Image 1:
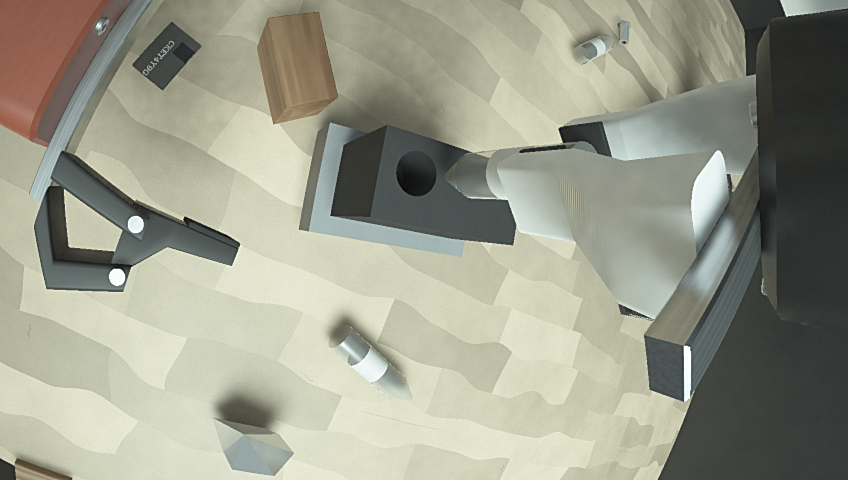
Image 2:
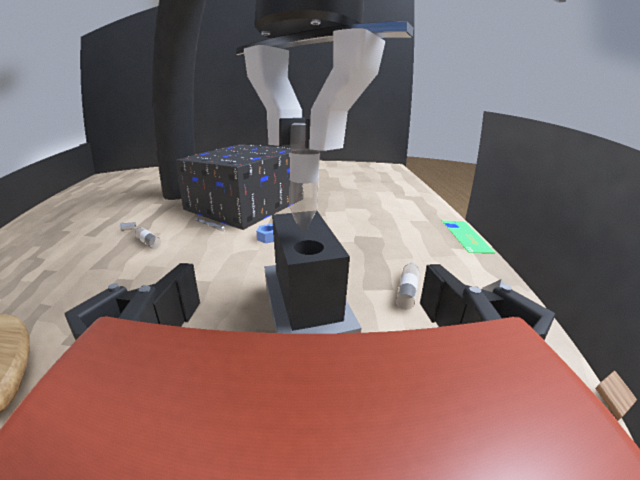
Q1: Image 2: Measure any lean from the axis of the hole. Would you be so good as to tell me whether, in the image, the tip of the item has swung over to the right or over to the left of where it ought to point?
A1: It has swung 2° over to the left.

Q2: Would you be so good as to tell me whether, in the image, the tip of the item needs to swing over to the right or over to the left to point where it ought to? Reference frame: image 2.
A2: It needs to swing 2° over to the right.

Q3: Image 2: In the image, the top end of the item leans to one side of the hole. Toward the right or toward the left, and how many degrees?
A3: Toward the right, 2°

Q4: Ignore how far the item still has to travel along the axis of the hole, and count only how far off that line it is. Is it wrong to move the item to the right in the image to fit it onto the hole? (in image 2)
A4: No

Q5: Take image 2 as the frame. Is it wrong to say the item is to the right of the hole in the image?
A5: Yes

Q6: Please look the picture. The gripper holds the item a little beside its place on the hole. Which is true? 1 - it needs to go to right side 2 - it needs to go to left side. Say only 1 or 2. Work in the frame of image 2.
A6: 1

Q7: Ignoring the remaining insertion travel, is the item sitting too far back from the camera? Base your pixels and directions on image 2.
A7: Yes.

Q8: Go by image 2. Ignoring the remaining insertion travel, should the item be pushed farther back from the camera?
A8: No.

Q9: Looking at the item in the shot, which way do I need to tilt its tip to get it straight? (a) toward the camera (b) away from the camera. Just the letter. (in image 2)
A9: b

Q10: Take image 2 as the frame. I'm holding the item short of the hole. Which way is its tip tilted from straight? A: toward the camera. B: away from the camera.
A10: A
